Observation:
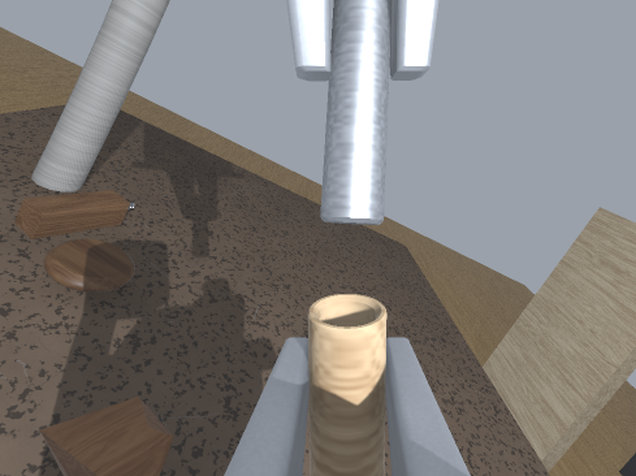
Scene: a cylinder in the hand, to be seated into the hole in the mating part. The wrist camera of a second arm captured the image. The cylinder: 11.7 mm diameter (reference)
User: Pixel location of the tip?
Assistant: (351, 223)
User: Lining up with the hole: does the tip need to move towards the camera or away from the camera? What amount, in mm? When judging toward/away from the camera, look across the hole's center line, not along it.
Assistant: Away, 16 mm
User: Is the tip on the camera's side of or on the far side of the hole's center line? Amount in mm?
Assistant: Camera's side, 16 mm
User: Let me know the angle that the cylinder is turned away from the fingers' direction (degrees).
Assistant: 9°
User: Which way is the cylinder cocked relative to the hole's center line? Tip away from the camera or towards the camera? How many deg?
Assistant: Towards, 15°
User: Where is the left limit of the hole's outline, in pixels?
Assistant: (318, 309)
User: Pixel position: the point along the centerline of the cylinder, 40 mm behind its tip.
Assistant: (361, 21)
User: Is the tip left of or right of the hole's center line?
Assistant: Right
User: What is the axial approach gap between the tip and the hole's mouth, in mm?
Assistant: 24 mm
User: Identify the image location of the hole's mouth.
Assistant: (347, 309)
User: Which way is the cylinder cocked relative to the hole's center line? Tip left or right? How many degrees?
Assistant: Left, 3°
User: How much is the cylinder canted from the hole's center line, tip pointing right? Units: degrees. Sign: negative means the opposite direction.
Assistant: -3
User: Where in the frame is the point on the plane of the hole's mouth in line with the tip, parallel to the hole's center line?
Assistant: (351, 348)
